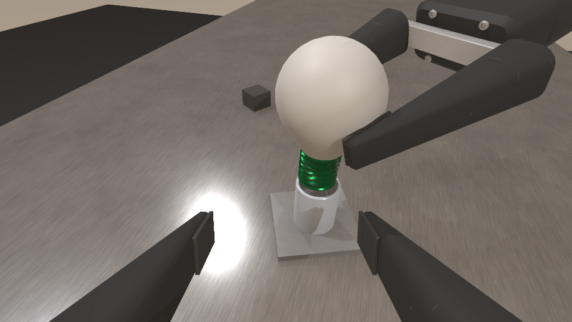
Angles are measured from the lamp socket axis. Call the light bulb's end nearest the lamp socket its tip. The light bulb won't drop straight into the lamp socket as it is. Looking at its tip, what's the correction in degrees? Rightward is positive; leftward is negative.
+2°

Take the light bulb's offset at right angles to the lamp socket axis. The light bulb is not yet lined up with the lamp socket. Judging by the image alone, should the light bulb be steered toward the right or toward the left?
Toward the right

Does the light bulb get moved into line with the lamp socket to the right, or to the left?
right
